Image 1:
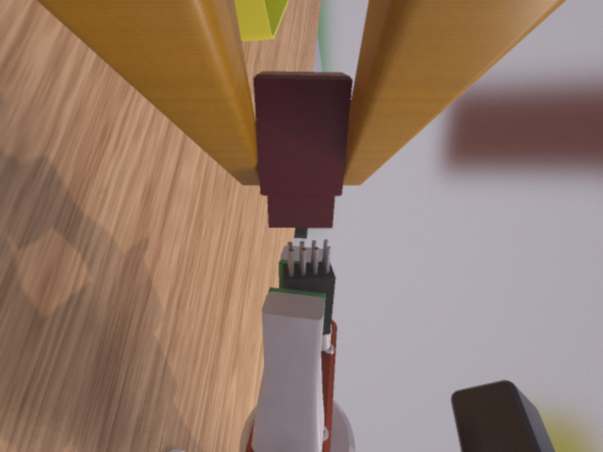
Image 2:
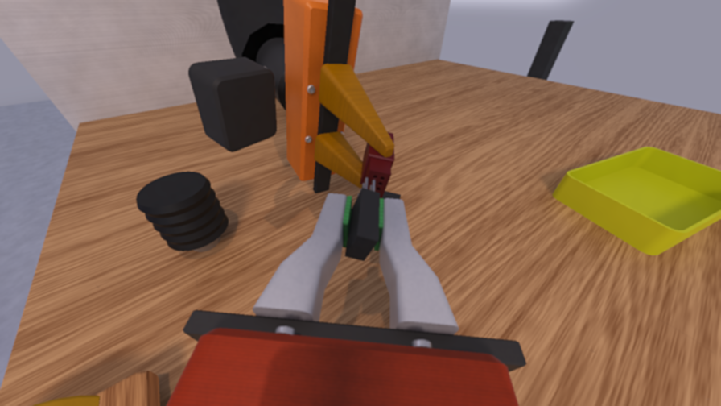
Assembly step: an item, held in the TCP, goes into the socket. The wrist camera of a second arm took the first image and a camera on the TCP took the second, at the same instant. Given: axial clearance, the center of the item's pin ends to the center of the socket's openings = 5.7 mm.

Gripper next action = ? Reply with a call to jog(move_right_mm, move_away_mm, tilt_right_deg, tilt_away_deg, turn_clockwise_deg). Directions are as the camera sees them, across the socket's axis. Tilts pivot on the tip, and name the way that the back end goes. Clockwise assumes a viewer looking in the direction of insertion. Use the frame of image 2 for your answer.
jog(4.6, 3.4, 0, 0, -7)
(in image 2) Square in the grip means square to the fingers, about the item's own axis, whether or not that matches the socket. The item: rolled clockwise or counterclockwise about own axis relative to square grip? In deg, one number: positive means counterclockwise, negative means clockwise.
-17
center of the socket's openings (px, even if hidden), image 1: (300, 218)
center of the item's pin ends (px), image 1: (309, 245)
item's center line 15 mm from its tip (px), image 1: (307, 285)
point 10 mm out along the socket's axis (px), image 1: (300, 247)
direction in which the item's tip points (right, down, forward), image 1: [0.02, -0.86, -0.51]
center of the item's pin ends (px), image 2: (366, 187)
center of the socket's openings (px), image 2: (375, 185)
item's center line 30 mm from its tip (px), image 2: (361, 240)
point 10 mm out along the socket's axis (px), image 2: (375, 200)
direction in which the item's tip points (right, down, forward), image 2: [0.07, -0.70, 0.71]
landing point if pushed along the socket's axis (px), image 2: (366, 180)
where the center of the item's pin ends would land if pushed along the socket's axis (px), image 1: (309, 227)
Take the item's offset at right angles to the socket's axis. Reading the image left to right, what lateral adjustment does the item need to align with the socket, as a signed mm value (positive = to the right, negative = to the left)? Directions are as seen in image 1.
-2.7 mm
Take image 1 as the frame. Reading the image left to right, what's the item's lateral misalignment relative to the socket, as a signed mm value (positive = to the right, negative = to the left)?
+2.7 mm
